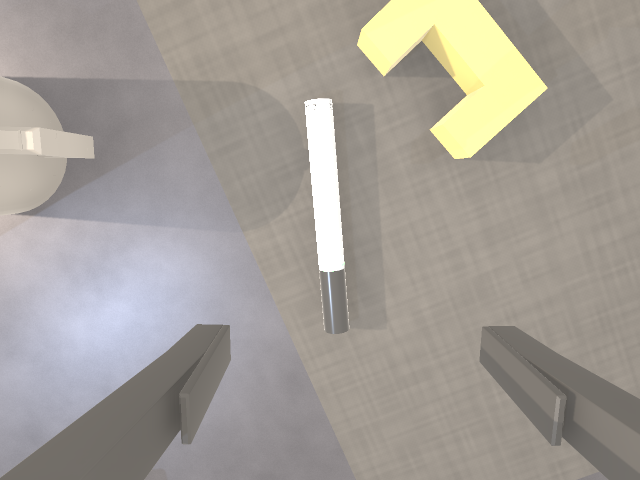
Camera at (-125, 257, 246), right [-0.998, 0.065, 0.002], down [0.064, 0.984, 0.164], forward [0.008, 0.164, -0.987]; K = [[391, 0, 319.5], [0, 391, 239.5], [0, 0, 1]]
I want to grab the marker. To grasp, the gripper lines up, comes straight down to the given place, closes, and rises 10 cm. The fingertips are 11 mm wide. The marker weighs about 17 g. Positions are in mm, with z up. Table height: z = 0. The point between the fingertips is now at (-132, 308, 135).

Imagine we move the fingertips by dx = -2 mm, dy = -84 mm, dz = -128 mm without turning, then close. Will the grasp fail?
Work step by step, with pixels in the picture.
Open fingertips: (267, 115) and (394, 116)
Their height above the table: 6 mm
Way in: clear.
The fingers overlap it by 10 mm from their tips.
Width at the pads: 15 mm
Once gripped, the pads press on it head-on.
Weight: about 17 g
Center of mass: (328, 221), 62 mm horizontally from the middle of where it's gripped
The pads can hold that.
Answer: No.
